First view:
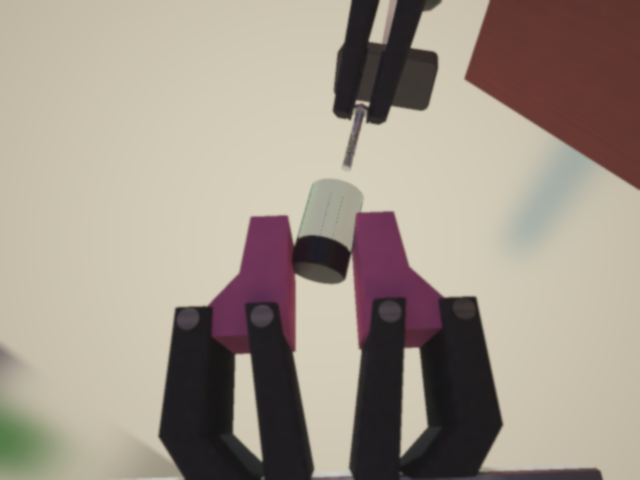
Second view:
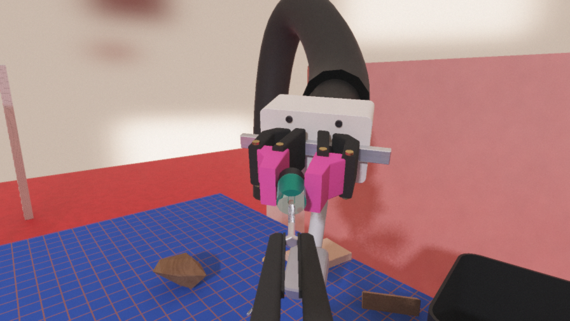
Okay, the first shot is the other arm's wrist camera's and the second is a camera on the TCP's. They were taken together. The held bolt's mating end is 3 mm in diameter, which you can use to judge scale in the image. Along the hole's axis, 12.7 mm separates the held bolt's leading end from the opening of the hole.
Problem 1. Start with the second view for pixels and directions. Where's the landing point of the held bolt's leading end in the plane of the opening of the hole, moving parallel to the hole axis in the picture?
[291, 191]
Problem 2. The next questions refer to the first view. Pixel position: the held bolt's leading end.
[346, 169]
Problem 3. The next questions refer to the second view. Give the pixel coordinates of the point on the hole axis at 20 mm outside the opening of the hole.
[291, 227]
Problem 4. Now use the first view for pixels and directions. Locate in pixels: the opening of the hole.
[337, 194]
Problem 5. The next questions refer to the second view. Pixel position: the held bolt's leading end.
[291, 206]
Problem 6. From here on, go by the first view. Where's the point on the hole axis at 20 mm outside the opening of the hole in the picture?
[351, 136]
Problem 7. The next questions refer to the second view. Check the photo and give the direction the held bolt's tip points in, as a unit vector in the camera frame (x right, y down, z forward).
[0.00, -0.44, 0.90]
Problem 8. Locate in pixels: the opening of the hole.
[291, 202]
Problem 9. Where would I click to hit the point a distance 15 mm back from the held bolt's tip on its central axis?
[291, 227]
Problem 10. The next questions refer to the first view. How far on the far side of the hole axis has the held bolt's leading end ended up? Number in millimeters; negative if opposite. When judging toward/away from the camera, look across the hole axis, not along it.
6.1
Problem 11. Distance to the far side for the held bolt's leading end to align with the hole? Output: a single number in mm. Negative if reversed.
-6.1
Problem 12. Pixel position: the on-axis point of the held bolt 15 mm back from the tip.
[355, 130]
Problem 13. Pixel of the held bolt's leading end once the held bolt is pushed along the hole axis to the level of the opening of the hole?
[337, 205]
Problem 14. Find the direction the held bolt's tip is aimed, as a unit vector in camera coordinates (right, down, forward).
[-0.23, 0.89, -0.39]
